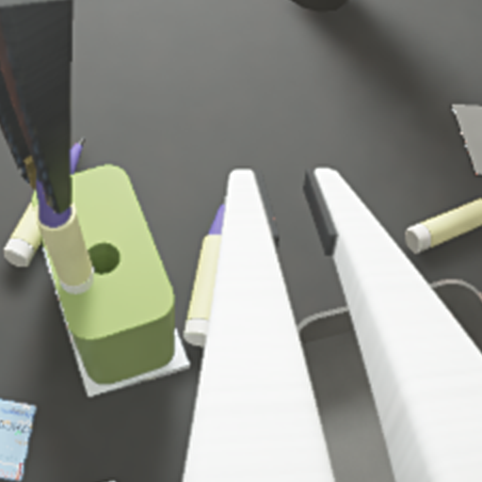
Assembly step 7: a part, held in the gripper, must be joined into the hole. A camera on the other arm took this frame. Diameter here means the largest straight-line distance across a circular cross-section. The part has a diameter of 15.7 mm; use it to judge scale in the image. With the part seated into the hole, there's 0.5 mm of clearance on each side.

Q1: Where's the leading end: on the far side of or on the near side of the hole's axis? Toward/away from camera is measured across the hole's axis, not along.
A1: Near side
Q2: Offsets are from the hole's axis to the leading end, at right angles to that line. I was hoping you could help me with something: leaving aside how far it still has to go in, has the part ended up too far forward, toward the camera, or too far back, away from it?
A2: forward
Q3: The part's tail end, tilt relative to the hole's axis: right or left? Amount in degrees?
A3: Left, 1°
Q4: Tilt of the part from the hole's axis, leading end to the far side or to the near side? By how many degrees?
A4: Far side, 2°
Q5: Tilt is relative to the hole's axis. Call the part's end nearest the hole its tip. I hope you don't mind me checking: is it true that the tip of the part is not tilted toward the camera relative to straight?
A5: Yes
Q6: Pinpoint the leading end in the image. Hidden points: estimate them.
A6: x=77, y=278
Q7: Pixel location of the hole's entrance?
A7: x=102, y=258
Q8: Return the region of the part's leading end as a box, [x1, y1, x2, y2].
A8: [62, 264, 92, 292]
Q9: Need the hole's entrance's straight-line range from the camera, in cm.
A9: 32.7 cm
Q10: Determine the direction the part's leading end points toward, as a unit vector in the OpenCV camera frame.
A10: [0.09, 0.53, 0.84]
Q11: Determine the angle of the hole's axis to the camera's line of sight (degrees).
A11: 28°
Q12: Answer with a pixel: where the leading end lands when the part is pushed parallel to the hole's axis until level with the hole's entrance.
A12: x=77, y=279
